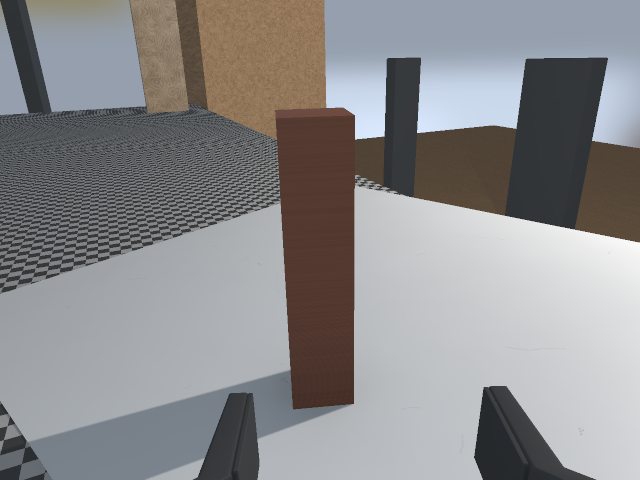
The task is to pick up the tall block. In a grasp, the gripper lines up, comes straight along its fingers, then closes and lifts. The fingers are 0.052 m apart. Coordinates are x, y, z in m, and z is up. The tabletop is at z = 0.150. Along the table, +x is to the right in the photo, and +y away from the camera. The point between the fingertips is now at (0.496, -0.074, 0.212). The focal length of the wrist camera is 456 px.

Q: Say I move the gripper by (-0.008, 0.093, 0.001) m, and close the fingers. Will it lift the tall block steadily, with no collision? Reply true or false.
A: true
